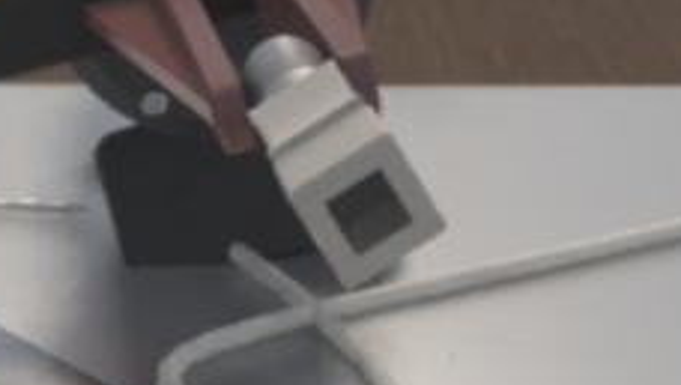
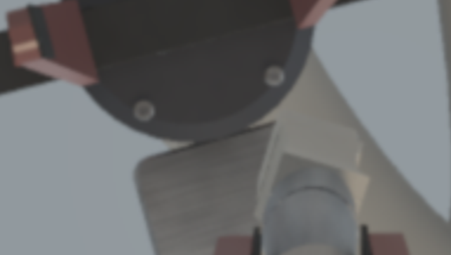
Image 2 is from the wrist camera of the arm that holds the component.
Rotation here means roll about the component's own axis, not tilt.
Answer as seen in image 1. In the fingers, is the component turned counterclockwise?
Yes
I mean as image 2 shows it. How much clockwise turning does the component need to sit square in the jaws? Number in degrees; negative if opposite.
-18
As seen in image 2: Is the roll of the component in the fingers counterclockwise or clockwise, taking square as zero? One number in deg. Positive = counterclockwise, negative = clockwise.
-18
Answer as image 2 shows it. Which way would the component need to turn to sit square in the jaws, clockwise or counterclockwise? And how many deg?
18° counterclockwise
